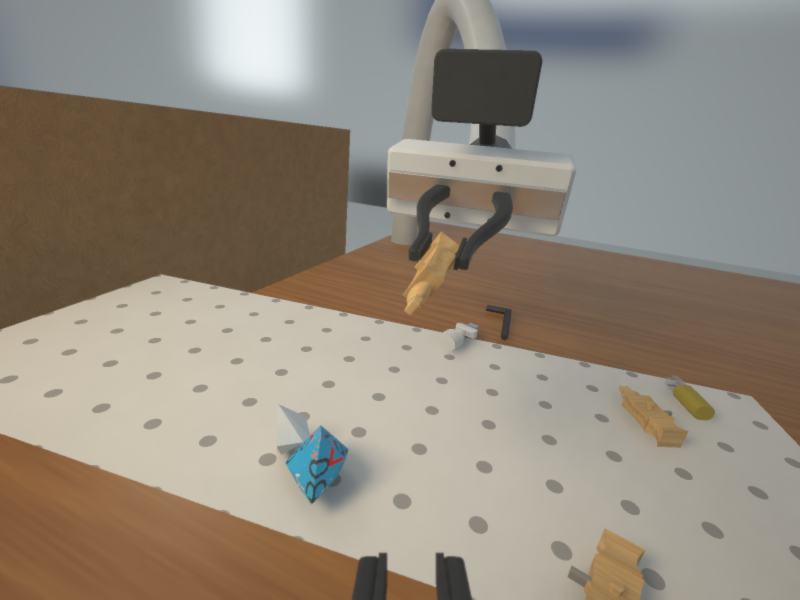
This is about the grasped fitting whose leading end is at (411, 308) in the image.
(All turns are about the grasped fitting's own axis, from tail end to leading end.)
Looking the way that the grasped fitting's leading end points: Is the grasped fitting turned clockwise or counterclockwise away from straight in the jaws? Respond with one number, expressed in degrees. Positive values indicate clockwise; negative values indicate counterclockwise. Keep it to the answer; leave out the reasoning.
-31
